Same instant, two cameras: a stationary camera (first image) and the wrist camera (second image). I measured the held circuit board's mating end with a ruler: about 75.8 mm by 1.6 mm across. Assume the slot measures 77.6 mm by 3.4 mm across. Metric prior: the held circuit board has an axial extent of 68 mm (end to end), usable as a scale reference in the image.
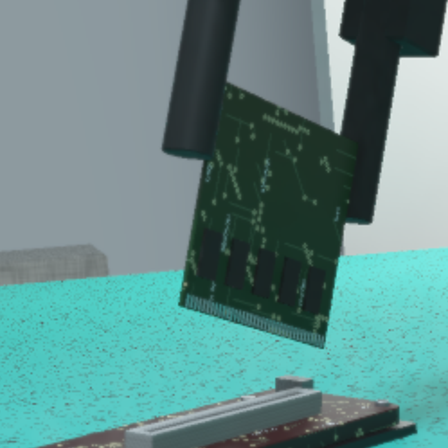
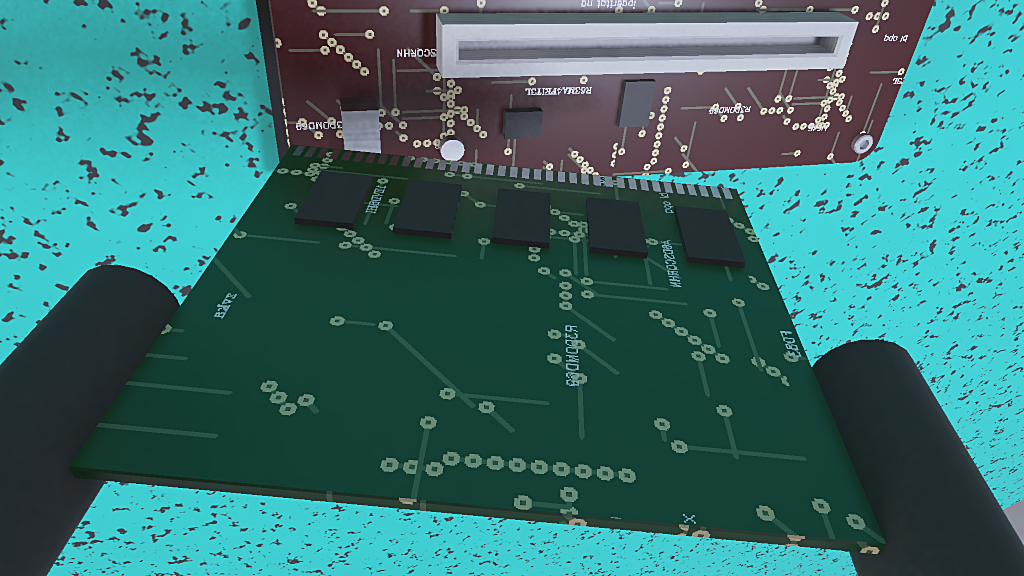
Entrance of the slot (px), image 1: x=229, y=409
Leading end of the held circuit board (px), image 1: x=254, y=328
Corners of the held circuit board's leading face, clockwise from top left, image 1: x=181, y=307, x=185, y=307, x=321, y=348, x=317, y=347
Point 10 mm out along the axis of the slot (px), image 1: x=229, y=376
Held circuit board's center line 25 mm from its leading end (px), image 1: x=268, y=249
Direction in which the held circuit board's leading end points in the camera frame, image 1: [-0.16, 0.98, -0.08]
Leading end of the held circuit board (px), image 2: x=514, y=170
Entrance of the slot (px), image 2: x=661, y=48
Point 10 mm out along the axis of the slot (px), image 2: x=683, y=66
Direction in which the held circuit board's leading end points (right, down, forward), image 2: [0.05, -0.60, 0.80]
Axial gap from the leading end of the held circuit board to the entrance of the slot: 19 mm
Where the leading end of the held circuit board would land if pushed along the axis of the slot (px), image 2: x=491, y=126
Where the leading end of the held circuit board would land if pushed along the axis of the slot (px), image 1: x=253, y=388

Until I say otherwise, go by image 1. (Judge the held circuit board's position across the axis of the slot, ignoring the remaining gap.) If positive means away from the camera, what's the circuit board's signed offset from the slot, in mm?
+35 mm

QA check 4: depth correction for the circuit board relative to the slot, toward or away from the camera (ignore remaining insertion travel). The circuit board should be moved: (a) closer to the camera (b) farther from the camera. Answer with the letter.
a

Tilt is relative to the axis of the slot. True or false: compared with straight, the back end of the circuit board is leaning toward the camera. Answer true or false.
false

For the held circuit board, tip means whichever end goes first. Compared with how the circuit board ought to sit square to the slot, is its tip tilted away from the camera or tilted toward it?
Toward it

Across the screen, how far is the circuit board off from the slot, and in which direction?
7 mm to the right

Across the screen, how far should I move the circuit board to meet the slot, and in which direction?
7 mm to the left

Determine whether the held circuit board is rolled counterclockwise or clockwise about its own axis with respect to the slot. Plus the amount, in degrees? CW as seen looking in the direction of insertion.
1° clockwise

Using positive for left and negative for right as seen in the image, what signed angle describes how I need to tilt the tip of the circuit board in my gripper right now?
-9°

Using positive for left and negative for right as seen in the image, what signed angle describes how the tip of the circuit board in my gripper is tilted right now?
9°
